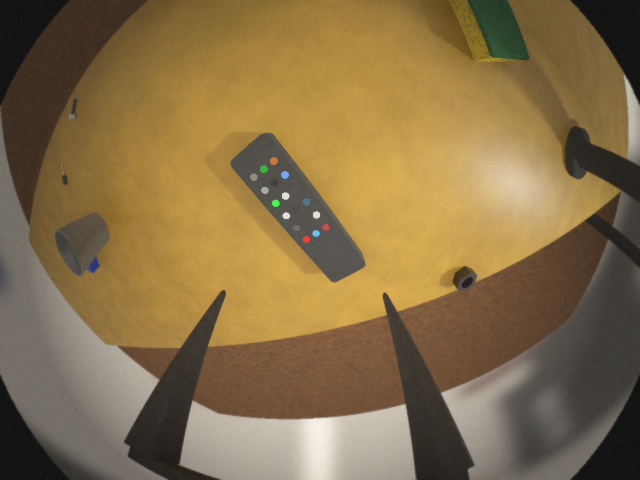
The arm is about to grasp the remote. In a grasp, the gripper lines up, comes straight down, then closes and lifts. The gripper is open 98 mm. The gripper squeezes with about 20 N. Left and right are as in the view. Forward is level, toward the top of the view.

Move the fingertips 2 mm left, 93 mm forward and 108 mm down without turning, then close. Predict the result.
The fingers miss it, and close on air.

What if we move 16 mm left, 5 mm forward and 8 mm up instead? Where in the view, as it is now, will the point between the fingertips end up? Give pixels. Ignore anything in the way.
(273, 298)

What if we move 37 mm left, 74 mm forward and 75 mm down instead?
(257, 150)
